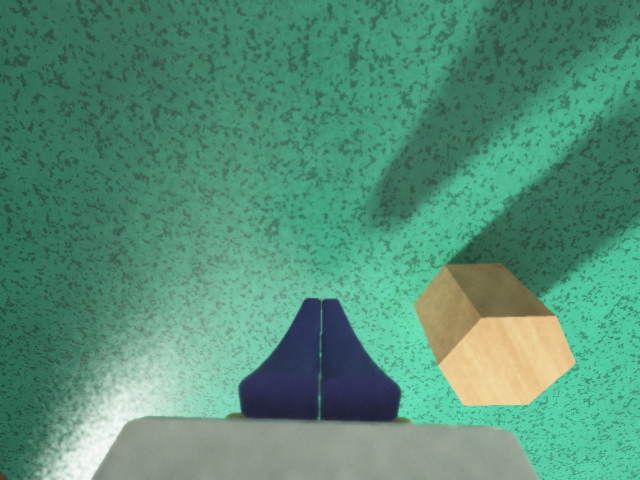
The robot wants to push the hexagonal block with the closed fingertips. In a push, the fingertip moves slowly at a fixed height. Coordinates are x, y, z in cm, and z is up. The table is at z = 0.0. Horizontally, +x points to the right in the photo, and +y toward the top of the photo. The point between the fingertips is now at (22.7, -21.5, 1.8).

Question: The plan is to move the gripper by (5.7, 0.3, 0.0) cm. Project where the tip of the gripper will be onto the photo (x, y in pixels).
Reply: (473, 306)

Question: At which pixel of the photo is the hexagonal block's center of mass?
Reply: (483, 330)

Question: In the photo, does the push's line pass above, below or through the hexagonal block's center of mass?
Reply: Above it

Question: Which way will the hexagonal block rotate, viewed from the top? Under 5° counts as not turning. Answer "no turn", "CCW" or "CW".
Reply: CW
